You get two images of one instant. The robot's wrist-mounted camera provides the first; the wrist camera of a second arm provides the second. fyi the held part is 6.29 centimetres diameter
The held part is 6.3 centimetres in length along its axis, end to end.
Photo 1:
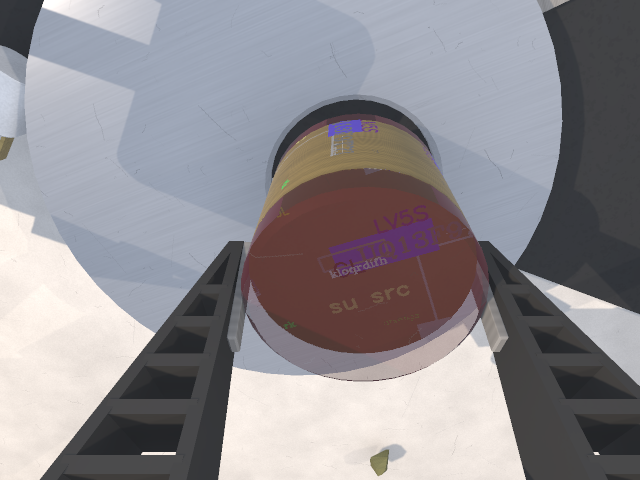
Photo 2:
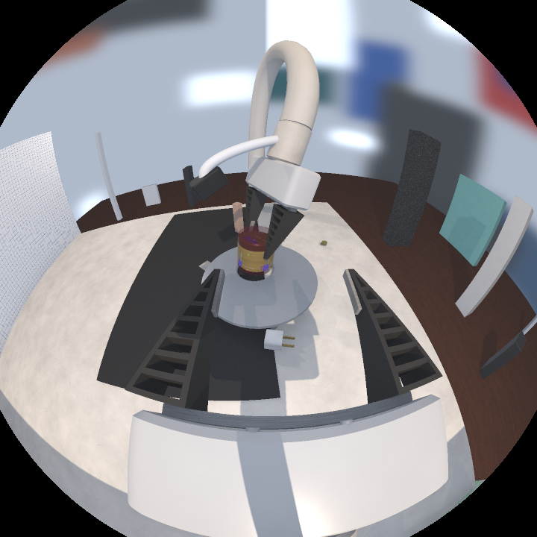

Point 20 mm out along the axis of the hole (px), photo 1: (357, 206)
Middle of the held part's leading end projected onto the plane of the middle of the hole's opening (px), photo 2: (255, 267)
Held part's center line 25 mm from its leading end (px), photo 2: (255, 253)
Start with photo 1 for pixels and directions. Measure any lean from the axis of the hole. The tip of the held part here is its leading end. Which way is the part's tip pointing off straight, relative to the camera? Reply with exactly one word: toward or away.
toward
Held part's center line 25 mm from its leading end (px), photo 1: (357, 227)
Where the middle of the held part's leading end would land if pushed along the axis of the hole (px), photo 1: (353, 188)
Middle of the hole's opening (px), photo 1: (353, 187)
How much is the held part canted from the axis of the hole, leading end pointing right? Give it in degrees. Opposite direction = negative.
+4
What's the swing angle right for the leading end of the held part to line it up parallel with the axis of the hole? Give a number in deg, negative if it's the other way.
-4
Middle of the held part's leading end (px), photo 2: (255, 264)
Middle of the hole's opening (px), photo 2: (255, 267)
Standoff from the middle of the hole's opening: 8 mm
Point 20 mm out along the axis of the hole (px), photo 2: (254, 258)
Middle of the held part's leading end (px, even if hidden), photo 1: (355, 195)
